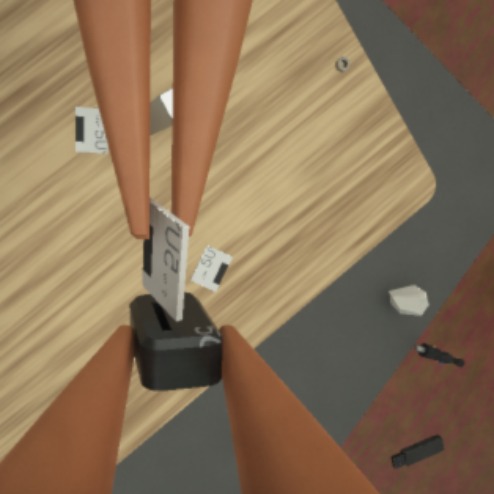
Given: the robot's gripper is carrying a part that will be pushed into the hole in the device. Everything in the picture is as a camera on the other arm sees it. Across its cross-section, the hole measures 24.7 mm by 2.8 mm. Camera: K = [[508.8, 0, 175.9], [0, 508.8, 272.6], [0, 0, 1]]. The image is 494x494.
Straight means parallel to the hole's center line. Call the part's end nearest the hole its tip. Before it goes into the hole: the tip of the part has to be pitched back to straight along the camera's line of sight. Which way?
Toward the lens
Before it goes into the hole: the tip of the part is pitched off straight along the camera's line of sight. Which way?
Away from the lens
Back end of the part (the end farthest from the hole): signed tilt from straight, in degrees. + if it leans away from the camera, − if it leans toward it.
-11.5°
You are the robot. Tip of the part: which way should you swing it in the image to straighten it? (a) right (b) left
a
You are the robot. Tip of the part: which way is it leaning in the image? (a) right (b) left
b
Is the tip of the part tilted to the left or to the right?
The tip is tilted to the left.
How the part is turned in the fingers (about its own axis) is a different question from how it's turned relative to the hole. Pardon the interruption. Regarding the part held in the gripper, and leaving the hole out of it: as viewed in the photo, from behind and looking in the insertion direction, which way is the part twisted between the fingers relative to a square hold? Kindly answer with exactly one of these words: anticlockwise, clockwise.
anticlockwise
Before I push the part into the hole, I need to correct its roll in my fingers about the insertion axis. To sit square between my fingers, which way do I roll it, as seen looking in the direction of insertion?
Clockwise
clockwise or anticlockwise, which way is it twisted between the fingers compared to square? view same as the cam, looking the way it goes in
anticlockwise
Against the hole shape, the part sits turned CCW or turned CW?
CCW
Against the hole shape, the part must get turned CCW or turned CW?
CW
